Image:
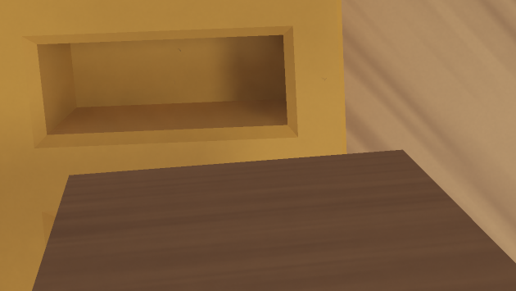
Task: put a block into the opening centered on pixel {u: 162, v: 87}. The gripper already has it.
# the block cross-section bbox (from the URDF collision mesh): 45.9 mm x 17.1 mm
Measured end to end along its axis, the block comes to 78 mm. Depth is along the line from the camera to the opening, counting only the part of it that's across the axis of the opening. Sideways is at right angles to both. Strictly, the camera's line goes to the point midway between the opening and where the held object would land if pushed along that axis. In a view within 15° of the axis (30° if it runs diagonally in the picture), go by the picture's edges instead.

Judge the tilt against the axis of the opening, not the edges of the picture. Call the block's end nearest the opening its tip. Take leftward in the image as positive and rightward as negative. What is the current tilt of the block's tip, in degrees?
8.8°

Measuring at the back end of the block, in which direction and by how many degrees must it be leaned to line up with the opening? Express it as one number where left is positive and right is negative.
+8.8°

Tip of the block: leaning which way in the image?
Left

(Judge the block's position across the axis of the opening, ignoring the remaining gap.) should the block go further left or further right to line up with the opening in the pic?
further left

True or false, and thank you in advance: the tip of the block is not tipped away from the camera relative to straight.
False

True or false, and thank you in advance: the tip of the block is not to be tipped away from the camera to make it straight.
True

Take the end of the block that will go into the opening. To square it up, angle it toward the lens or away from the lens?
Toward the lens
